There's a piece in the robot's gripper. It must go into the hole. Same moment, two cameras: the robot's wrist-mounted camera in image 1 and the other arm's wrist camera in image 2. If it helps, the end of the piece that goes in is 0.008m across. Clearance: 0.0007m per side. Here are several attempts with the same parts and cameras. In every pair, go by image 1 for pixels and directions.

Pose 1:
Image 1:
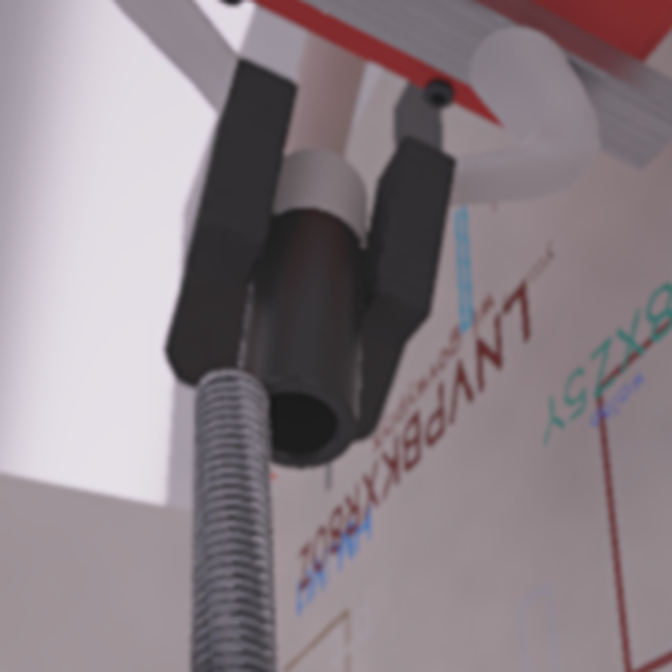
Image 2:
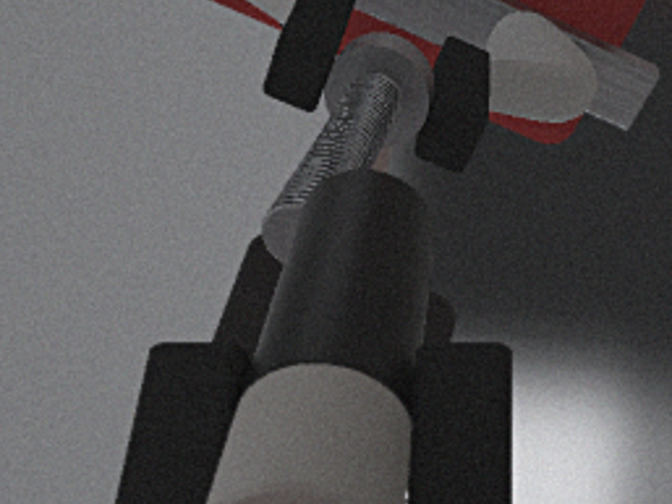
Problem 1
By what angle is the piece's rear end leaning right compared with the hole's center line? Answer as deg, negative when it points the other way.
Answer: 6
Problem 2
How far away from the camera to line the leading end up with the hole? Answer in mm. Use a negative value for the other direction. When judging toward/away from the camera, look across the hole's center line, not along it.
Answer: 3
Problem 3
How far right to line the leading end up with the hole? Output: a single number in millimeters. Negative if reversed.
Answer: 7
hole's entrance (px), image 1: [294, 427]

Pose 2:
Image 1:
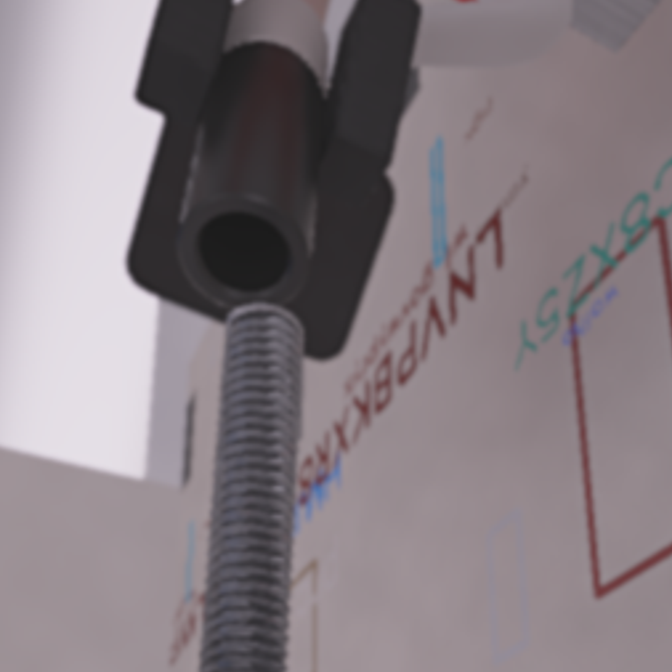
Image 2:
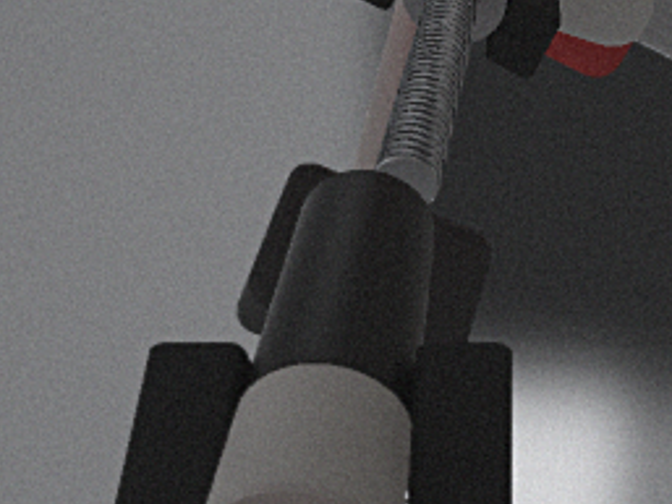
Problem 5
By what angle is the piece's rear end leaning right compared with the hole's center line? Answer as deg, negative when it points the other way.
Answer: 3
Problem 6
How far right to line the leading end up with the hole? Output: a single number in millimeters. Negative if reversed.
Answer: -3
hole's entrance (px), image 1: [243, 257]
